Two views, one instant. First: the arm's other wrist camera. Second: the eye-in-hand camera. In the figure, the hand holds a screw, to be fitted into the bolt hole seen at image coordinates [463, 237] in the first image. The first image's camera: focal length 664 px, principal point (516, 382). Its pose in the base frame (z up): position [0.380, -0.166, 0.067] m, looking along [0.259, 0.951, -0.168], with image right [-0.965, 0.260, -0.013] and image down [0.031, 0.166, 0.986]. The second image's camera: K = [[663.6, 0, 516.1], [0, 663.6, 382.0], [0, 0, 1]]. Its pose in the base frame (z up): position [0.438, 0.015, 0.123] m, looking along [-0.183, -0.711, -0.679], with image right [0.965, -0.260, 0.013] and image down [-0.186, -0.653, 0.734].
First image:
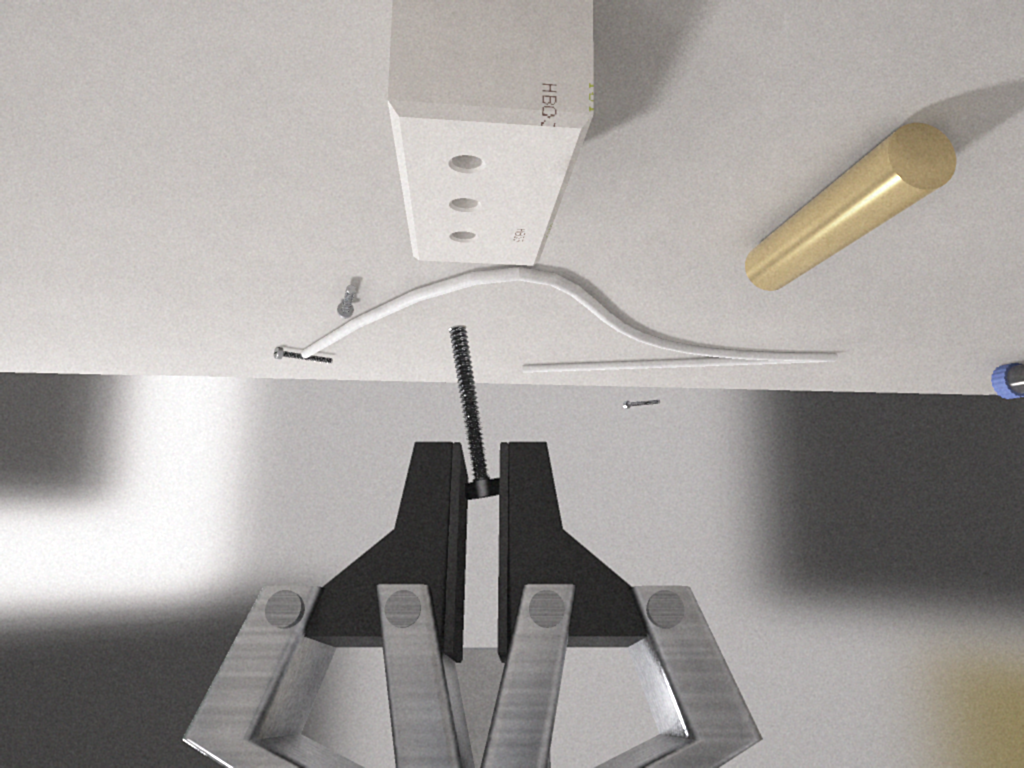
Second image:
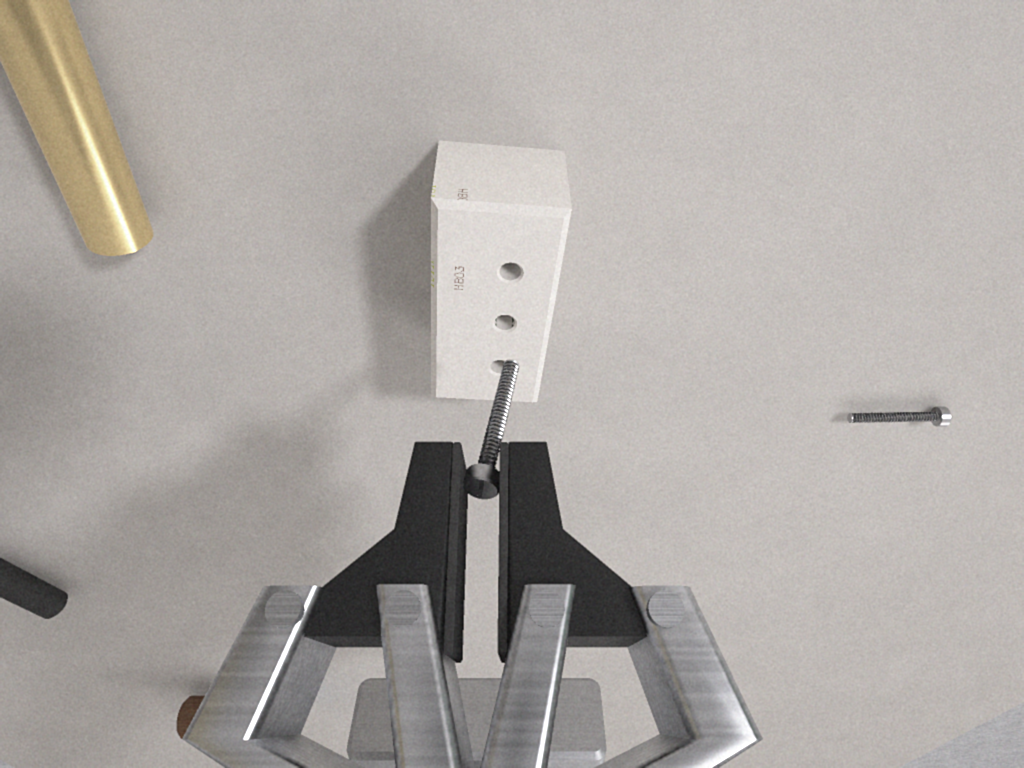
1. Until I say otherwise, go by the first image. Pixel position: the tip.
(457, 327)
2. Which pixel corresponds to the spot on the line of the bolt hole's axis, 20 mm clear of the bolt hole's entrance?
(460, 347)
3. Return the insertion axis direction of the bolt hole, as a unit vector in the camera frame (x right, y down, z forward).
[0.01, -0.99, 0.17]
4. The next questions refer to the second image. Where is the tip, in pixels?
(511, 364)
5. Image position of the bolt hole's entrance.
(510, 273)
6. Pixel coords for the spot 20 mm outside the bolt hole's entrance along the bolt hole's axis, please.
(511, 346)
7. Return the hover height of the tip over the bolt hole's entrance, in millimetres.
18.0 mm
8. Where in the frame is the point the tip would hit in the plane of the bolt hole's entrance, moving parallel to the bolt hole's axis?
(510, 299)
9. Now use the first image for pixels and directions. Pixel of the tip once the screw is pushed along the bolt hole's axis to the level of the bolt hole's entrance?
(460, 222)
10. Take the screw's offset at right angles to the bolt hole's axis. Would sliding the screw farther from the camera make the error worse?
No
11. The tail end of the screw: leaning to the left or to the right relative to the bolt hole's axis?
right
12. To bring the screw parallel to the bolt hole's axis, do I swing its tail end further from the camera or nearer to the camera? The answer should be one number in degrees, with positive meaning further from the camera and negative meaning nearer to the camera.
-1.0
